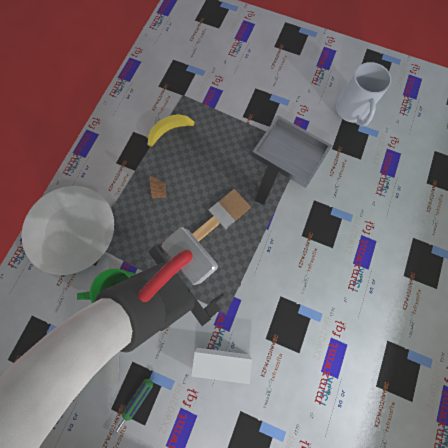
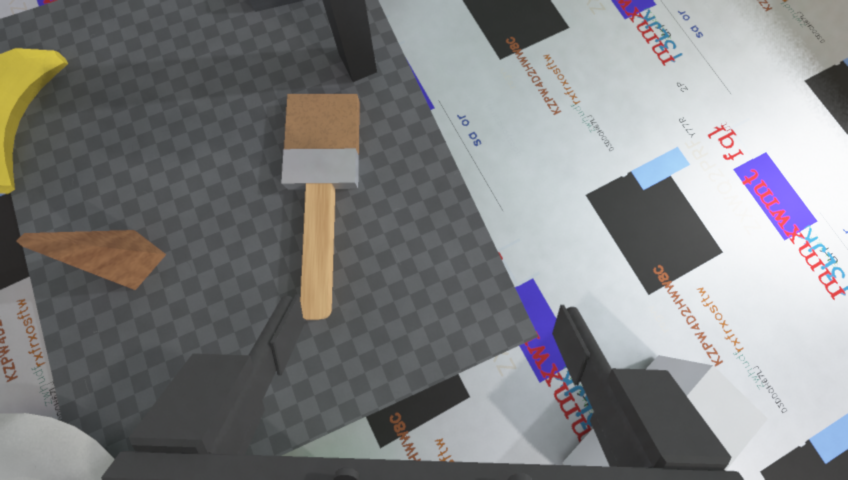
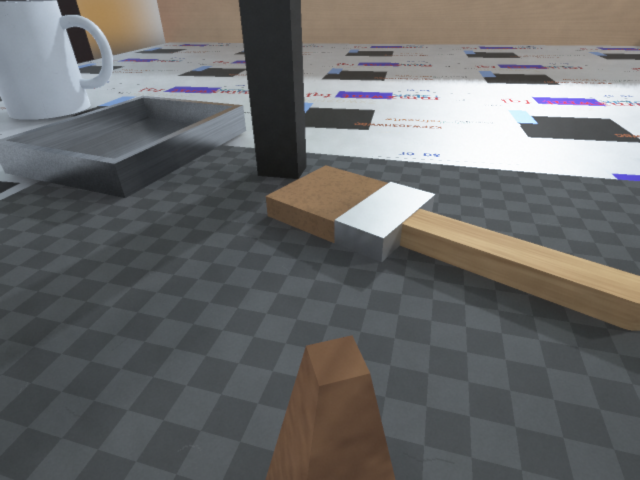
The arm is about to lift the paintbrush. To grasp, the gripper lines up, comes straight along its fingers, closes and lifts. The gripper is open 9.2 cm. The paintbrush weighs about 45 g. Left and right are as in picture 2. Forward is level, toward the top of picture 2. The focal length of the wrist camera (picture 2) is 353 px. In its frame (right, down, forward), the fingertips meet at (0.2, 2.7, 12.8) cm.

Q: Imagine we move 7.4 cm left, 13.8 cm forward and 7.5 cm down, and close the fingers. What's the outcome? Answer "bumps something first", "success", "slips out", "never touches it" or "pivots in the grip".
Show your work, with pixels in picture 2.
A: Open fingertips: (237, 89) and (381, 95)
Their height above the table: 4.8 cm
Way in: clear.
Between the pads: nothing. They close 4.1 cm short of it.
Answer: never touches it

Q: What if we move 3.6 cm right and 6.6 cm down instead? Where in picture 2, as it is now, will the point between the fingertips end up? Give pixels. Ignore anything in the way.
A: (491, 312)

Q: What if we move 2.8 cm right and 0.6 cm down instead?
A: (502, 313)

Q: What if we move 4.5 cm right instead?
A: (551, 314)

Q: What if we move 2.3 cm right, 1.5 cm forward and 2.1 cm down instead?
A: (481, 277)
